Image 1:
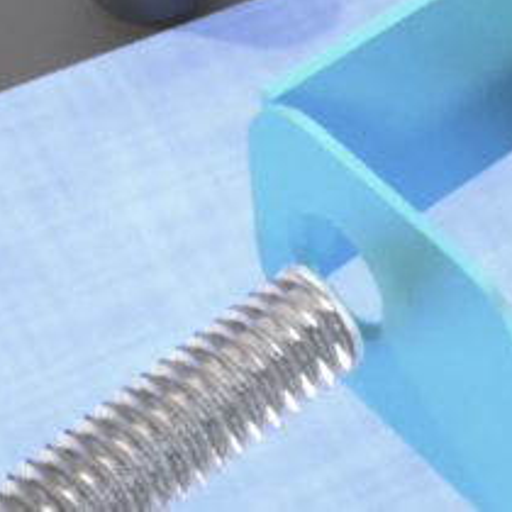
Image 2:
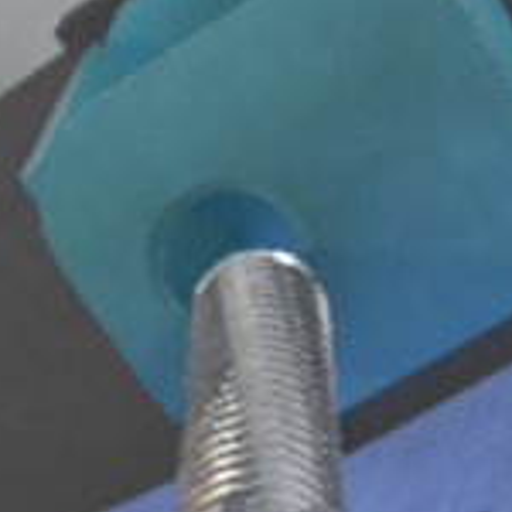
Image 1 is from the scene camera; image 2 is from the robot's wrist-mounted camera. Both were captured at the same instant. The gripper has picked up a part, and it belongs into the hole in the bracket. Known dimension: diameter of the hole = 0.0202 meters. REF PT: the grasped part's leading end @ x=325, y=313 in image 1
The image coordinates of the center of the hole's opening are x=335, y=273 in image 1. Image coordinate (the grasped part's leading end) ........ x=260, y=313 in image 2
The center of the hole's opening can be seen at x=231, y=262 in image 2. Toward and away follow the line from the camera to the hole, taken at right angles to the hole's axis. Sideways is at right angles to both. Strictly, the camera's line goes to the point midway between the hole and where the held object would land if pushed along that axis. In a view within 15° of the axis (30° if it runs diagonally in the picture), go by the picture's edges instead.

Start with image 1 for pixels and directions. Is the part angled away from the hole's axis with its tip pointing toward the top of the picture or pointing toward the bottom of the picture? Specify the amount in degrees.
up, 3°
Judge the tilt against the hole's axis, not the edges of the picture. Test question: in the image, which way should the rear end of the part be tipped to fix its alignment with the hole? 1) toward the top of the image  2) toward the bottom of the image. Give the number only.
1
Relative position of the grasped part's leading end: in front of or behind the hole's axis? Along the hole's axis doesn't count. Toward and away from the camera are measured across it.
behind
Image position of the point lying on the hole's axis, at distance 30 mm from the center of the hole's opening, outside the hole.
x=179, y=378
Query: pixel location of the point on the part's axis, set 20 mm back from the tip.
x=227, y=387
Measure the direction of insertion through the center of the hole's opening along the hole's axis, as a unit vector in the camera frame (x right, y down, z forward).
[0.73, -0.44, 0.52]
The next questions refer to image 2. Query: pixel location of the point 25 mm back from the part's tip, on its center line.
x=260, y=381
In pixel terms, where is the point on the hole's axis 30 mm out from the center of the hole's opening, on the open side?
x=216, y=341
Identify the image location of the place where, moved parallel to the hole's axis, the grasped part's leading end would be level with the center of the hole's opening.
x=261, y=307
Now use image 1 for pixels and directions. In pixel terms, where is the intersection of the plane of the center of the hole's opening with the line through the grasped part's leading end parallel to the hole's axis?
x=337, y=305
